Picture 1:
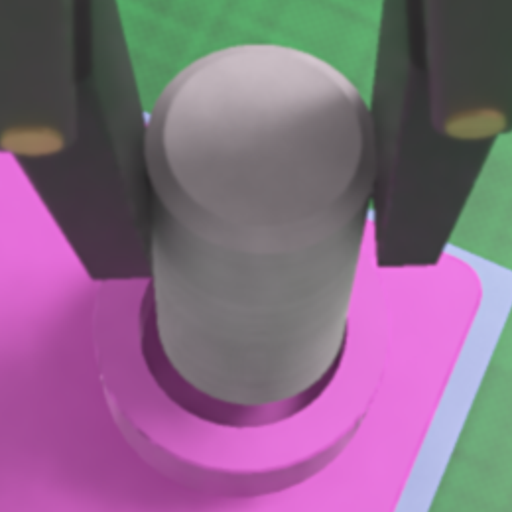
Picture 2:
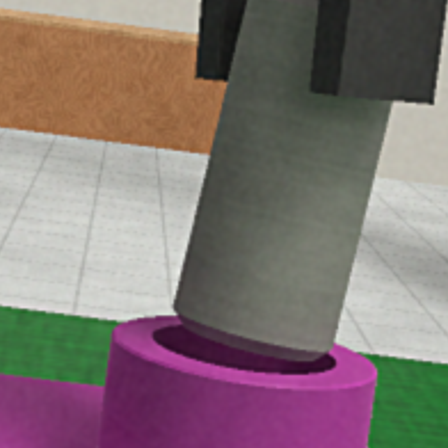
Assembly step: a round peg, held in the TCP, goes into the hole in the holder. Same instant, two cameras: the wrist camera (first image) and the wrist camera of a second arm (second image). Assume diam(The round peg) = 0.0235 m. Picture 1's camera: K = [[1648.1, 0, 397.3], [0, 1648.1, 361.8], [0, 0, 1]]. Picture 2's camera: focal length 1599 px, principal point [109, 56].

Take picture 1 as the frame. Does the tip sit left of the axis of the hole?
No
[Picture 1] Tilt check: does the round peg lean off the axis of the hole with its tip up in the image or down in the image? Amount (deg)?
Down, 7°
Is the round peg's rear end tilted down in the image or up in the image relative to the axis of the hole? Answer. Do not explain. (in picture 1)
Up
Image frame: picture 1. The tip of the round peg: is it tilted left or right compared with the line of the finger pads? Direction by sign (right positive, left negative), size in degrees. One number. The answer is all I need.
-3
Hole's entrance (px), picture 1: [243, 325]
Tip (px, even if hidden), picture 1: [251, 322]
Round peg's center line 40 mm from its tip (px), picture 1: [260, 181]
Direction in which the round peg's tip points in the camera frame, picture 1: [-0.11, 0.35, 0.93]
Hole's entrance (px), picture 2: [243, 348]
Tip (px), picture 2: [248, 340]
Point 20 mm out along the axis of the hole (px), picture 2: [262, 211]
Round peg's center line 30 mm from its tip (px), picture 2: [298, 136]
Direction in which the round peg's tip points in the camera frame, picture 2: [-0.24, 0.97, -0.01]
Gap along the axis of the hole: 1 mm
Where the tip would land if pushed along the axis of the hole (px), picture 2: [247, 350]
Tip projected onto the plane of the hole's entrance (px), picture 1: [250, 324]
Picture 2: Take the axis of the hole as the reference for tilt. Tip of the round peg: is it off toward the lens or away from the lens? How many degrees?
Toward the lens, 4°
